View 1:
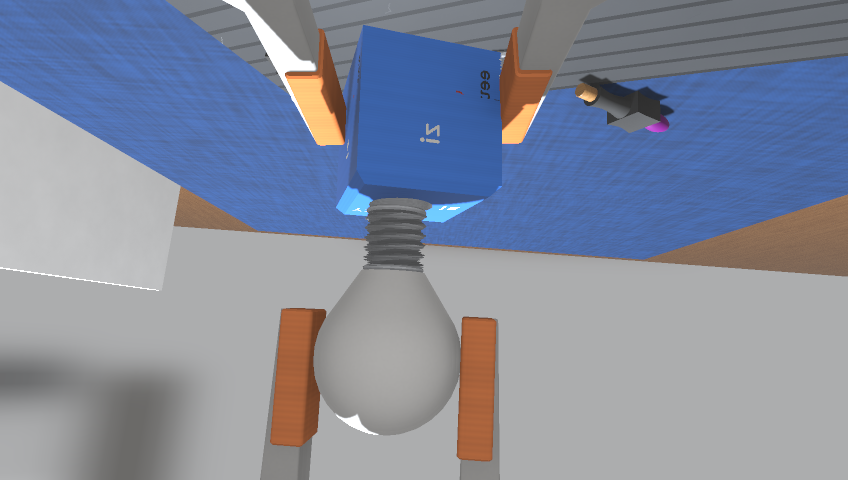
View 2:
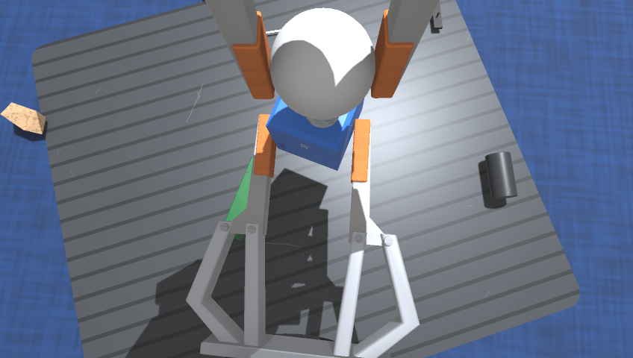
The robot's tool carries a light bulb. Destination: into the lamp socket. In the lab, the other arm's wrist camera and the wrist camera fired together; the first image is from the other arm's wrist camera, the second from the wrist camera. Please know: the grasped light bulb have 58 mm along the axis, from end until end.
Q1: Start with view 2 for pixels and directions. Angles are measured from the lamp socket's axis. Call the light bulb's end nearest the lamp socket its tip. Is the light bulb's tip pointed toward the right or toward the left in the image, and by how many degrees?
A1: Toward the left, 2°
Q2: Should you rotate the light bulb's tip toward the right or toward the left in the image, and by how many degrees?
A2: Toward the right, 2°
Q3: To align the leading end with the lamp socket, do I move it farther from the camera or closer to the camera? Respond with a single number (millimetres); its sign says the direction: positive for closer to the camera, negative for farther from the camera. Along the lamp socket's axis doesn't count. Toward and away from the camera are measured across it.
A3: -7.4
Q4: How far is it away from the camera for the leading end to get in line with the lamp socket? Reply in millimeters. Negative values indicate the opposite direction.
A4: 7.4
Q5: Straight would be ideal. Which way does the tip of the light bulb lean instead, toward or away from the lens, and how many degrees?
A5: Toward the lens, 2°
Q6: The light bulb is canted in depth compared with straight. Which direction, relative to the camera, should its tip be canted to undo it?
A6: Away from the camera
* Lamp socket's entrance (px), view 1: (400, 205)
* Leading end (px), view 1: (396, 209)
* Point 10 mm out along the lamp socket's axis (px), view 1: (399, 239)
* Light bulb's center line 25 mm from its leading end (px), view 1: (391, 301)
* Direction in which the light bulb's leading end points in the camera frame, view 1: [0.05, -0.99, 0.13]
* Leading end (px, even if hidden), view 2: (322, 112)
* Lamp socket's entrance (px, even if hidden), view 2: (322, 100)
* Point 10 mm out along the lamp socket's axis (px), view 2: (321, 91)
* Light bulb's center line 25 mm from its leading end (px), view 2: (322, 85)
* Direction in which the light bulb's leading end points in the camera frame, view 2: [0.02, 0.24, 0.97]
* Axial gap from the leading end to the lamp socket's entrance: 2.9 mm
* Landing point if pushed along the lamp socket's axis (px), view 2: (322, 114)
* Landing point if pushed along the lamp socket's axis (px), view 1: (397, 199)
